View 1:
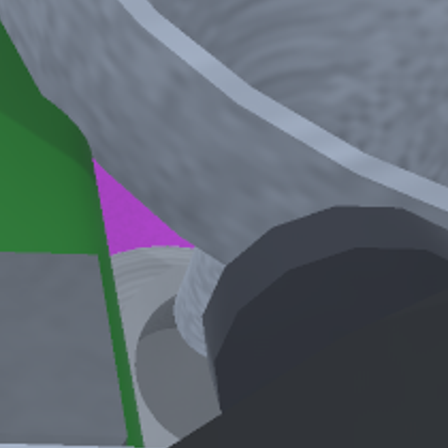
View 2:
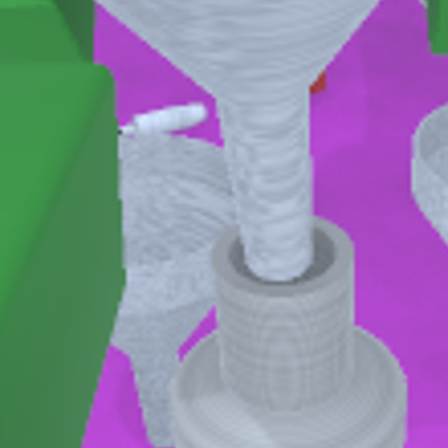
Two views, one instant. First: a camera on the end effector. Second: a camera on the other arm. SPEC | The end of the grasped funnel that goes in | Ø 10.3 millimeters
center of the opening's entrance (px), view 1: [216, 367]
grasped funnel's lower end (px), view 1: [222, 315]
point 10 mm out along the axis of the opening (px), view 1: [239, 346]
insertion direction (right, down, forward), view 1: [0.03, 0.36, 0.93]
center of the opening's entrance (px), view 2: [282, 252]
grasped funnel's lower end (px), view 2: [279, 257]
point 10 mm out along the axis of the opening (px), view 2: [280, 186]
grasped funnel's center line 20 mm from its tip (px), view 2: [266, 132]
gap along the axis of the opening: 2 mm
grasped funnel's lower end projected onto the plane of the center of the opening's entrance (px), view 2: [280, 271]
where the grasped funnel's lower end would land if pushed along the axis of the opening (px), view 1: [217, 320]
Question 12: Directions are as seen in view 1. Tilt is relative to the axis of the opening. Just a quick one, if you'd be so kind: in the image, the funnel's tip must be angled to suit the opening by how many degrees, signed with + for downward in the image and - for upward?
-9°
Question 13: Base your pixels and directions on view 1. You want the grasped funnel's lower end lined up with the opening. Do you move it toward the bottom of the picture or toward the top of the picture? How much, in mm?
4 mm down
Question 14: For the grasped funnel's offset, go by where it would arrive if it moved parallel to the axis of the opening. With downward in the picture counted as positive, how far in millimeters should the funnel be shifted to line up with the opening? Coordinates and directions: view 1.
+4 mm
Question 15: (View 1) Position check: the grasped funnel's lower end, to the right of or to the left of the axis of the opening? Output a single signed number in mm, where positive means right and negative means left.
0
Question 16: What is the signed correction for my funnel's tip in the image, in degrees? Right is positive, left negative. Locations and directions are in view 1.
3°
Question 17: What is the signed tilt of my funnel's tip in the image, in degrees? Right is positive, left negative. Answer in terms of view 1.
-3°
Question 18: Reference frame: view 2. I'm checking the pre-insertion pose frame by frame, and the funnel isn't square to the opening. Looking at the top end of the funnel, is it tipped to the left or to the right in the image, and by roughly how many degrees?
To the left, about 3°
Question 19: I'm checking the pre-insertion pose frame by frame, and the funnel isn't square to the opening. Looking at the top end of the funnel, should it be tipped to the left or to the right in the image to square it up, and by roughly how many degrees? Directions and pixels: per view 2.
To the right, about 3°
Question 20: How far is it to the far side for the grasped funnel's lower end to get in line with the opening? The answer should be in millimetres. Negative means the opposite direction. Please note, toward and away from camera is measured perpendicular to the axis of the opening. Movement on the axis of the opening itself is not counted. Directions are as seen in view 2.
4
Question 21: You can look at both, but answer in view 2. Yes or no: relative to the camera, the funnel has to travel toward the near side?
No
